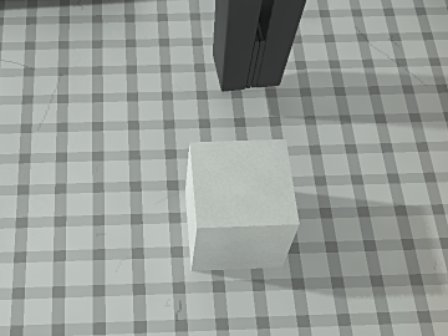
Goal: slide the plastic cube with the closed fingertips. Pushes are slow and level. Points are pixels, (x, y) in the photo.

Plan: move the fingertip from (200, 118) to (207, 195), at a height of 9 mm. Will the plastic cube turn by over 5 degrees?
Yes.
